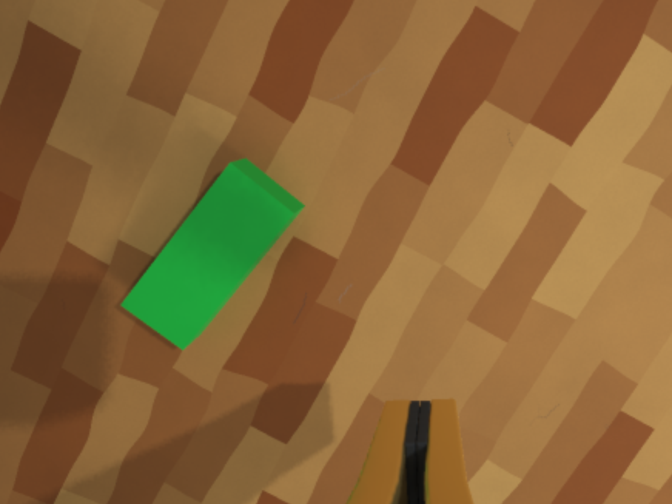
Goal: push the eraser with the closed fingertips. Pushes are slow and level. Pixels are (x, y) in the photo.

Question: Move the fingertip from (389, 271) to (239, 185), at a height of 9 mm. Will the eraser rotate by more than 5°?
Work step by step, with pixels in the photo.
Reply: In the photo, it goes mostly left.
The center of mass is at (214, 254).
The push's line passes above the center of mass.
Pushing left, above the center of mass, turns it counterclockwise.
Answer: Yes.
